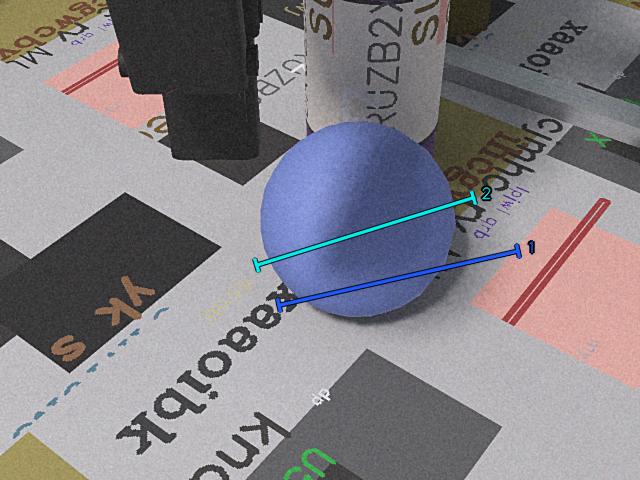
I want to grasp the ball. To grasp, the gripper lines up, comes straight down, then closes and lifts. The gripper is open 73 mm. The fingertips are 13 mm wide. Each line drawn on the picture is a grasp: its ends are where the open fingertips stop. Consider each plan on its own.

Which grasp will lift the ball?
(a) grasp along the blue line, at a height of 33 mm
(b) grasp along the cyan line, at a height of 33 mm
(b)
